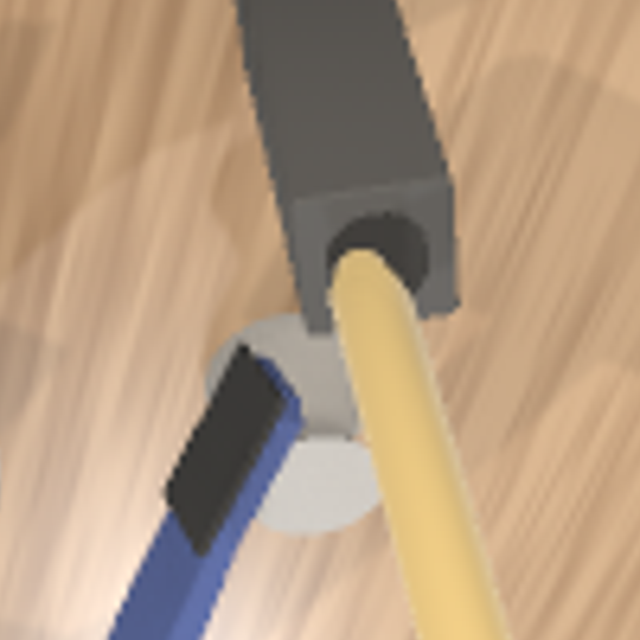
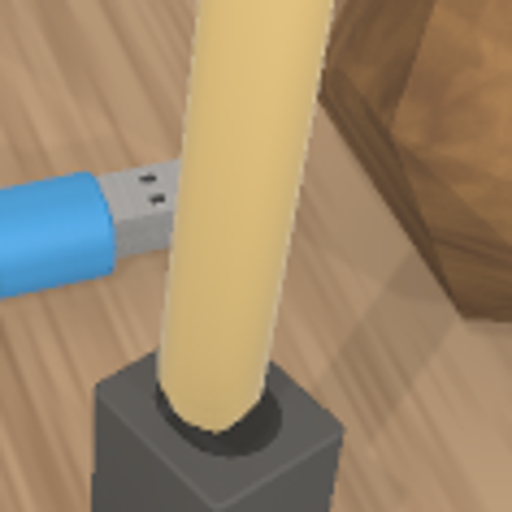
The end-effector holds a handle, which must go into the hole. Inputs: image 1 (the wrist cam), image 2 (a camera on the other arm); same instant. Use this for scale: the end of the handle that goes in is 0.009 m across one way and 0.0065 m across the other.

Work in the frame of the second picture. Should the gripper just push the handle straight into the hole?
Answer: Not yet. Swing the handle's back end 2° left, pivoting on its leading end. Twist it 24° clockwise, as seen from its back end. Move the handle 1.1 mm right and 1.1 mm away from the camera. Then guide it straight in.
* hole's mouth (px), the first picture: (378, 261)
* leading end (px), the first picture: (362, 269)
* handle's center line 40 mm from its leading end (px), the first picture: (459, 619)
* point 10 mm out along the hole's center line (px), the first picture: (398, 338)
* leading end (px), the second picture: (205, 409)
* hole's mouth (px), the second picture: (218, 406)
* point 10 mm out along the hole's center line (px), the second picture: (226, 326)
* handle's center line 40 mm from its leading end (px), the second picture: (260, 36)
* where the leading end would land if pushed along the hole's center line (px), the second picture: (204, 415)
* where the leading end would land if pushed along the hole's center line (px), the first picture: (361, 265)
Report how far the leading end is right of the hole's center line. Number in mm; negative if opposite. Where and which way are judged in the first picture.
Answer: -1.5
